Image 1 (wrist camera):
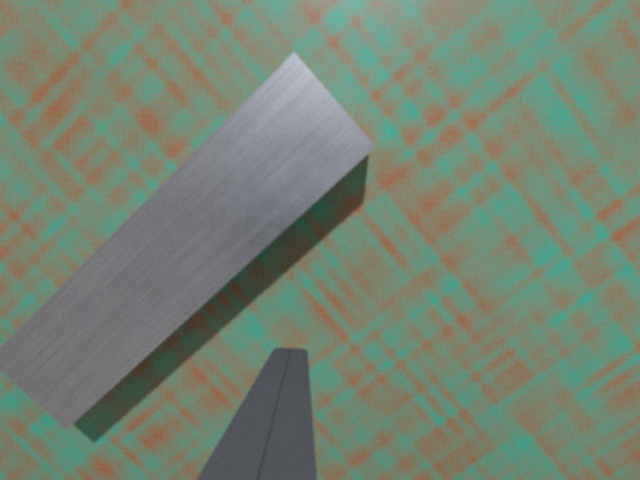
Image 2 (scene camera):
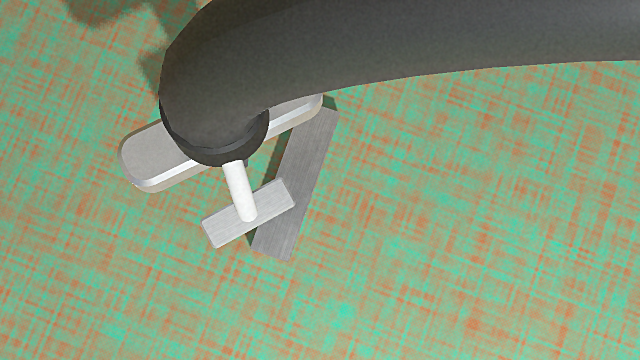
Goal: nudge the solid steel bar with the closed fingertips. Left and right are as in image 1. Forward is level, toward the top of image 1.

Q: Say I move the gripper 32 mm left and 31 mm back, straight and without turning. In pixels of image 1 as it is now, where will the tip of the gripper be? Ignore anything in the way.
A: [197, 437]

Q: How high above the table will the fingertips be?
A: 9 mm

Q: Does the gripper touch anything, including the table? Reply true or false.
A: false
